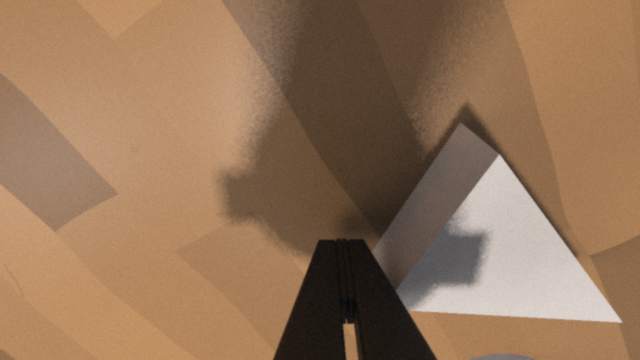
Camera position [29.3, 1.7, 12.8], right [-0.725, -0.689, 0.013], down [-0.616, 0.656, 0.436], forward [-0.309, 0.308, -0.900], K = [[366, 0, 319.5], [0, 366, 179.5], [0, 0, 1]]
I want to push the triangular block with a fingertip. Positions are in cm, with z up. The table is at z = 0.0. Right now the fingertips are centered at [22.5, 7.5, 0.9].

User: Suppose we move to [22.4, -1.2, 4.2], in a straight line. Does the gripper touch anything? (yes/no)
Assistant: yes

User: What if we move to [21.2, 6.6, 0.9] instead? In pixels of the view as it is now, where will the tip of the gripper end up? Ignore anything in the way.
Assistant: [379, 255]
